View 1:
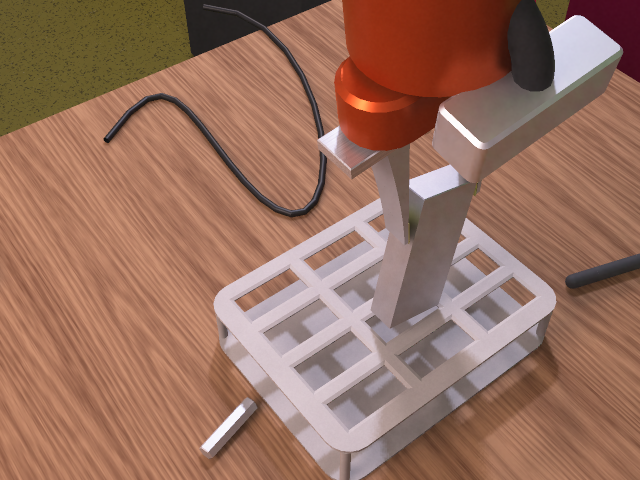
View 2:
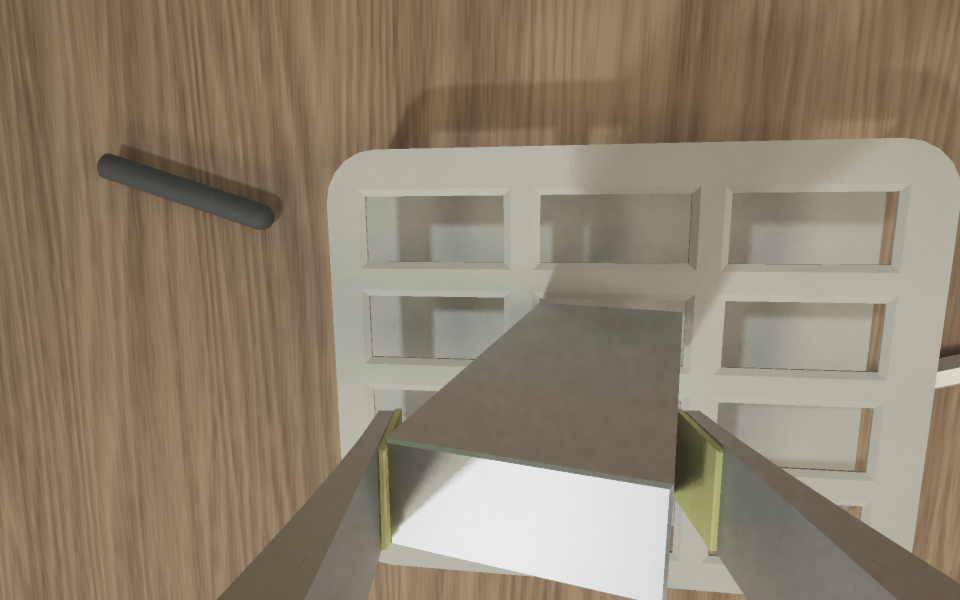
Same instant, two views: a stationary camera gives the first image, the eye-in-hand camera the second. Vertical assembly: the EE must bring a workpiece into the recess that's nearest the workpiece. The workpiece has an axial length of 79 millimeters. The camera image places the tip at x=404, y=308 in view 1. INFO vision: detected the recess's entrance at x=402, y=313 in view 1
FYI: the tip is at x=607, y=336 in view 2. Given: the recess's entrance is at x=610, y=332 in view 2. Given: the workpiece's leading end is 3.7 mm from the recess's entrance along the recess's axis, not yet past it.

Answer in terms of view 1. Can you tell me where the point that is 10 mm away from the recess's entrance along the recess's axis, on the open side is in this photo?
x=403, y=301
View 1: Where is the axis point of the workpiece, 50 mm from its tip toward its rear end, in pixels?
x=426, y=231
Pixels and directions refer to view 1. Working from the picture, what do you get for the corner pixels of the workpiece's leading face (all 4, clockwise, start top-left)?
x=371, y=311, x=418, y=288, x=437, y=304, x=389, y=328
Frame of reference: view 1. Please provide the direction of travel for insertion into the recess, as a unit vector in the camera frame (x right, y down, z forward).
[0.00, 0.67, 0.75]
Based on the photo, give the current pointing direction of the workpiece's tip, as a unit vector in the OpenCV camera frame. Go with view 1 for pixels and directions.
[-0.14, 0.77, 0.63]
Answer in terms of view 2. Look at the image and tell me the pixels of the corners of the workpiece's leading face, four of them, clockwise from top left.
x=541, y=304, x=680, y=313, x=676, y=370, x=541, y=356
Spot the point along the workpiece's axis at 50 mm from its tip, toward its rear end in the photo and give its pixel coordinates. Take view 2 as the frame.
x=566, y=417
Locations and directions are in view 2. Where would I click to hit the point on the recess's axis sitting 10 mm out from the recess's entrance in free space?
x=614, y=342
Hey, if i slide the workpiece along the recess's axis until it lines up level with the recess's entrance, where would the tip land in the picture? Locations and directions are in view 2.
x=606, y=332
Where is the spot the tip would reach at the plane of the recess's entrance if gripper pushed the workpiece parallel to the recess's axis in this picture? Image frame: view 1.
x=404, y=312
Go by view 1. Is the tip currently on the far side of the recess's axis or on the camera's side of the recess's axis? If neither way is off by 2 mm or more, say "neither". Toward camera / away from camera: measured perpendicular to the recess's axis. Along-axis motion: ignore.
neither
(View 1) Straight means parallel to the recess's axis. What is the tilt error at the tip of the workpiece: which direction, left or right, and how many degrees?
Left, 6°
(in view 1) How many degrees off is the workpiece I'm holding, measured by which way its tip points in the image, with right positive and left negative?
-6°
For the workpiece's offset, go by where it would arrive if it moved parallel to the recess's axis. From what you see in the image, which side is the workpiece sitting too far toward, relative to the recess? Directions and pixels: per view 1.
The right
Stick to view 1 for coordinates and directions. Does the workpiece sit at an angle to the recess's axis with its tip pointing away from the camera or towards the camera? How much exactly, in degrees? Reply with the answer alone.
towards, 10°
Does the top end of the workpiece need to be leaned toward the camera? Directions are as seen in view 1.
Yes
